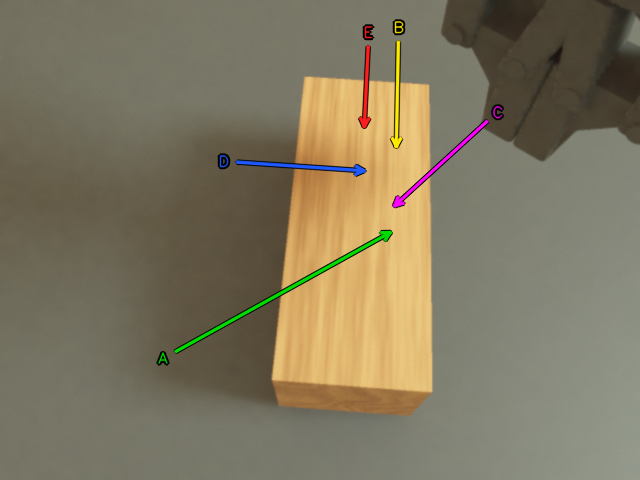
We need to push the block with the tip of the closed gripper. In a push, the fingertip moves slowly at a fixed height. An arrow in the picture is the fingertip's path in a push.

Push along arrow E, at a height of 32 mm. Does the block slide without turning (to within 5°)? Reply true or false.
true

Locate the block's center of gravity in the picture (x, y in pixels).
[355, 241]
